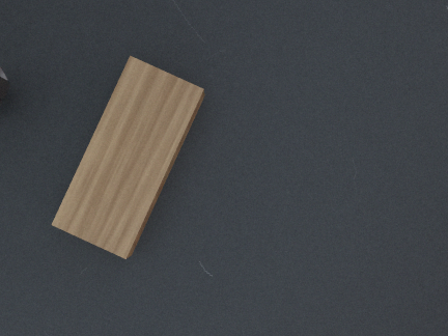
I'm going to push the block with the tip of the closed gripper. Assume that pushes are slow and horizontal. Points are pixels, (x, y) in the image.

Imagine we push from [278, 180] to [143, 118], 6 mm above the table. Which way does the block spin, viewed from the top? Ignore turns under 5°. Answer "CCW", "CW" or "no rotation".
CCW
